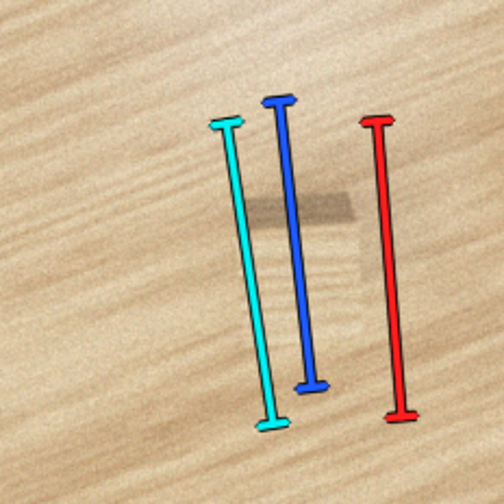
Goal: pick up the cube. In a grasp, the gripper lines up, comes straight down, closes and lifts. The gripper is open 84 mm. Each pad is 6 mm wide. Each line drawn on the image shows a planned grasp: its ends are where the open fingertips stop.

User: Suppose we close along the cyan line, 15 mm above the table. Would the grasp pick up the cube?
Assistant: Yes
